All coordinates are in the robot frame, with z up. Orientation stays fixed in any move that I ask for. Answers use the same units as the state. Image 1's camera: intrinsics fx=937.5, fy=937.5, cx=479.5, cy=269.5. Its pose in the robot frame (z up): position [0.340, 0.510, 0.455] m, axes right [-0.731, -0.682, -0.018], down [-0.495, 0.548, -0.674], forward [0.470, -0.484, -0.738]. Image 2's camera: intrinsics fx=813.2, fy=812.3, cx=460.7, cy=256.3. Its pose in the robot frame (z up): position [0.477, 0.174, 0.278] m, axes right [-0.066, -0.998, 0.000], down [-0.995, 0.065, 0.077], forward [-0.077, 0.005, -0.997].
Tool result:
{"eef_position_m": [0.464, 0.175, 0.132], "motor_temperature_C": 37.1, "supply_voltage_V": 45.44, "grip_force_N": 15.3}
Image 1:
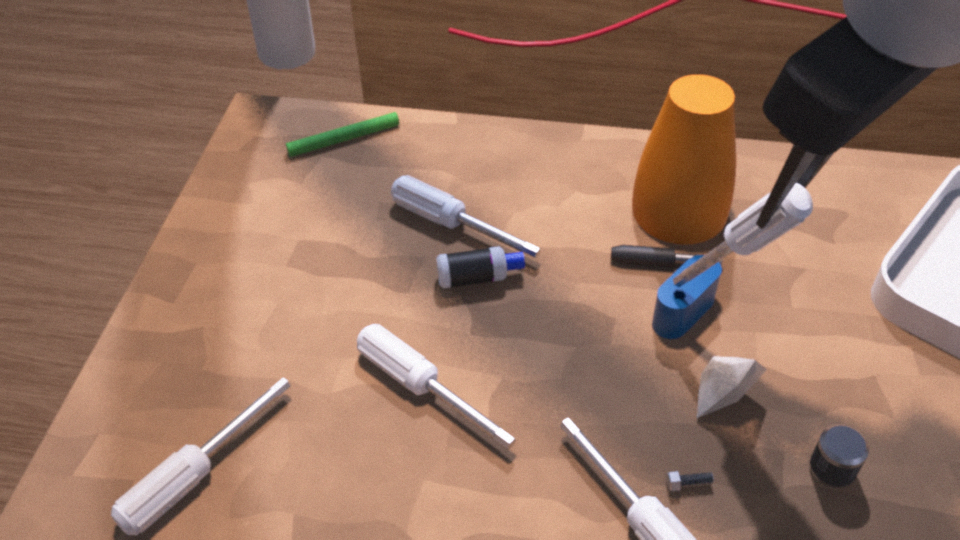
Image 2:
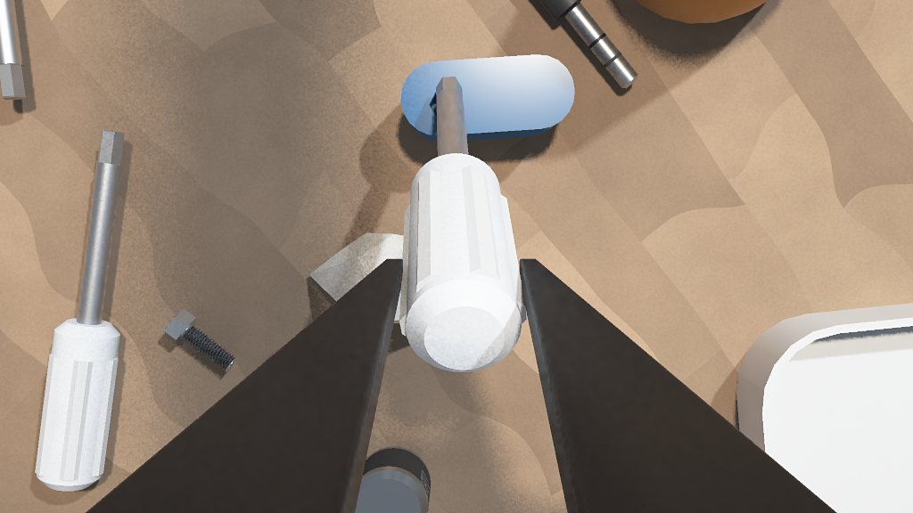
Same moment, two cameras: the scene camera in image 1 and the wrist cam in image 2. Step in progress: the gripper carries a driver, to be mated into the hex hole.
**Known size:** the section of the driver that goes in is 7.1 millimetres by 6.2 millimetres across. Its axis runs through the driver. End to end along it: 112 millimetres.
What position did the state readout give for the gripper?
[0.464, 0.175, 0.132]
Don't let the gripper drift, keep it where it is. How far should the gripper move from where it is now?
[0.000, 0.000, 0.000]
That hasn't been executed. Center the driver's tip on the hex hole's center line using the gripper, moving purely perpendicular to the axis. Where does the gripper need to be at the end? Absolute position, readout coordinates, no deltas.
[0.460, 0.177, 0.132]
